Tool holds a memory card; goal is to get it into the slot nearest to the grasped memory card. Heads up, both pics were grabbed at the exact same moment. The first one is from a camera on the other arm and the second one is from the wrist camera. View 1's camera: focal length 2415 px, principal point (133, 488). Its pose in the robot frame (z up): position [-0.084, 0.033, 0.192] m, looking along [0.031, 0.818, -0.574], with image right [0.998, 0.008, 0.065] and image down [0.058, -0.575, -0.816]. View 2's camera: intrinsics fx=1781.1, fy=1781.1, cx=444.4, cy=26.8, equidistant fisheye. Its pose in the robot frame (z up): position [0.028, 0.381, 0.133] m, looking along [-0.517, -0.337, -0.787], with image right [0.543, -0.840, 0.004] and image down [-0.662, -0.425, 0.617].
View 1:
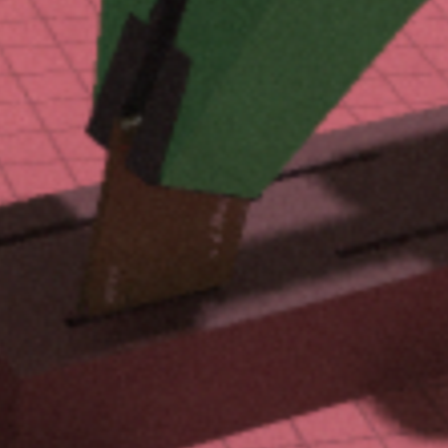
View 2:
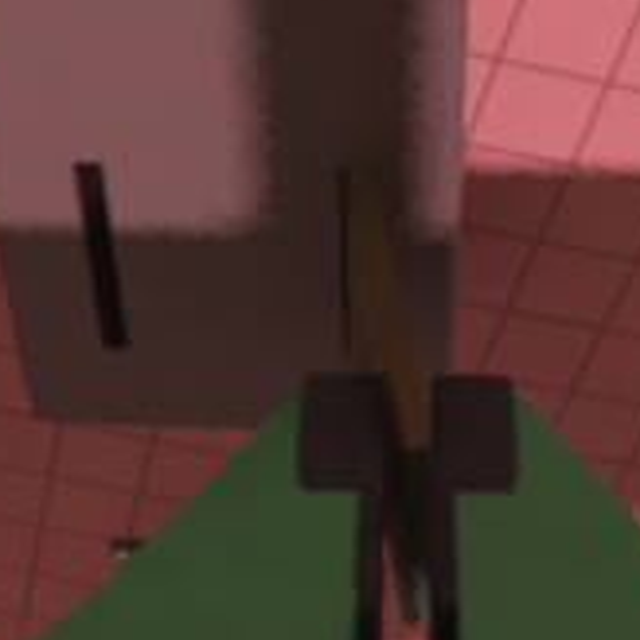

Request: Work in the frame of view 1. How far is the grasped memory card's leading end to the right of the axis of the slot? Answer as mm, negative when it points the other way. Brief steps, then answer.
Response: Leading end at (154, 296), slot at (141, 302)
Gap along the axis ≈ 0.5 mm
Pushed straight in, it lands at (153, 299)
Its miss has a component of 11.9 px to the right
Scale that way ≈ 7.16 px/mm
Offset = 11.9 / 7.16 = 1.7 mm
Answer: 1.7
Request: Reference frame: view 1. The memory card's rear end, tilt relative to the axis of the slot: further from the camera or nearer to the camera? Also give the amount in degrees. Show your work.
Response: If it were straight, the memory card would be seen about 60° from end-on
It's seen about 52° from end-on
Its rear end leans 60 - 52 = 8° nearer to the camera, so its leading end points further from the camera
Answer: nearer, 8°
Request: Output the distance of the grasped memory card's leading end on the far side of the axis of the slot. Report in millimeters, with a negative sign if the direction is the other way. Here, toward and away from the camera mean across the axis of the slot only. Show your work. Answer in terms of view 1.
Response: View 1: leading end at (154, 296), slot at (141, 302)
View 2: leading end at (358, 259), slot at (358, 270)
Let g be the gap along the axis, d the offset away from view 1's camera, and s the offset to the right in view 1
s ≈ 1.7 mm
In view 1 it looks 0.9 mm out along the axis: 0.86 g + 0.51 d = 0.9
In view 2 it looks 0.0 mm across the axis (right is positive): -0.85 d + 0.52 s = 0.0
Solving: g = 0.4 mm, d = 1.0 mm
Answer: 1.0
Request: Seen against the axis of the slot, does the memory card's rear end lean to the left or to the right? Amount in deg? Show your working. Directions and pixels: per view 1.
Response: Leading end at (154, 296)
10 mm back along its center line: (166, 240)
If it were straight, that would be at (159, 234)
The difference has a component of 8.1 px to the right
At about 7.29 px/mm, that's 8.1 / 7.29 = 1.1 mm
Its rear end leans asin(1.1 / 10) = 6° that way, so its leading end points to the left
Answer: right, 6°
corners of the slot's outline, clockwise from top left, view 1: (61, 317), (210, 279), (219, 288), (70, 326)
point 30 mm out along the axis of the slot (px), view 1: (156, 107)
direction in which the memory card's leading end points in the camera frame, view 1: [-0.17, 0.72, 0.68]
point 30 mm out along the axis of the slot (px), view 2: (347, 538)
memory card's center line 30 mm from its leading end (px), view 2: (413, 521)
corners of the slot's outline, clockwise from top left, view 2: (342, 171), (371, 172), (372, 358), (346, 357)
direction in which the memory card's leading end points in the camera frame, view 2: [-0.18, -0.60, 0.78]
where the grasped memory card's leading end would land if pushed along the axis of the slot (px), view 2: (359, 255)
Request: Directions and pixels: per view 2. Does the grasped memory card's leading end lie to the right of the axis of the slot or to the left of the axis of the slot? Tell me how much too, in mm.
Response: 0.0 mm
